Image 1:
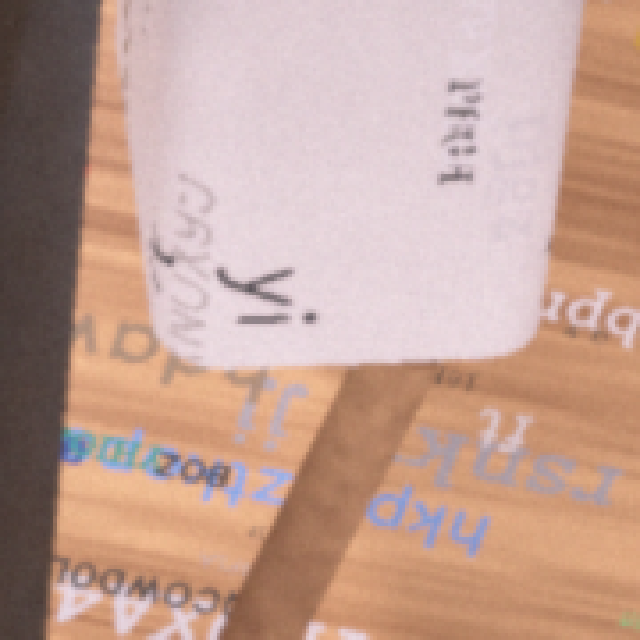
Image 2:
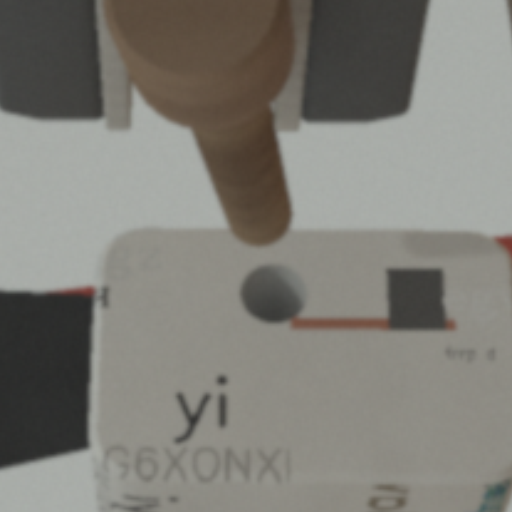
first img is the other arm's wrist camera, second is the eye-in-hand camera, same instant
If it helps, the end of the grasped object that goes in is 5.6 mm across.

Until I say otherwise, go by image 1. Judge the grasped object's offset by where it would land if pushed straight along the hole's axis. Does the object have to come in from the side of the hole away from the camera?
No

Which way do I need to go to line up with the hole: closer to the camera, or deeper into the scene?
Deeper into the scene.

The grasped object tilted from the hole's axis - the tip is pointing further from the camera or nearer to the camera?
Further

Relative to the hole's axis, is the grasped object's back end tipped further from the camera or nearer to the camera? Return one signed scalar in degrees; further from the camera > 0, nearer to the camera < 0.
-11

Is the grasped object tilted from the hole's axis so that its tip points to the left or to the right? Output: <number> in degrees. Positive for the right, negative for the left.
18

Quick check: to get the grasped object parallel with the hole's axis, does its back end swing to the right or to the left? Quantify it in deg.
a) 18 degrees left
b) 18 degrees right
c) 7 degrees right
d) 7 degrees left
b
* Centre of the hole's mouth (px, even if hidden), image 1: (397, 200)
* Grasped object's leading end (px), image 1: (405, 343)
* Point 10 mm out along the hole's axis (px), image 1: (385, 313)
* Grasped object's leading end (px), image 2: (259, 214)
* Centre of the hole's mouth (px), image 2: (273, 293)
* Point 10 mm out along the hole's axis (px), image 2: (278, 235)
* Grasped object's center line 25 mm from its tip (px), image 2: (238, 141)
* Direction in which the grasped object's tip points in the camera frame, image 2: [0.10, 0.14, 0.98]
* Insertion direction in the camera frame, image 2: [0.00, 0.47, 0.88]
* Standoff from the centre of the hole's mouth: 11.3 mm
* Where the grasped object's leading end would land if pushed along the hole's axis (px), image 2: (255, 280)
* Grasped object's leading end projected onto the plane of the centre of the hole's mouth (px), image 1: (420, 215)

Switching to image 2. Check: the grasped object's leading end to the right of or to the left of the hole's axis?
Left
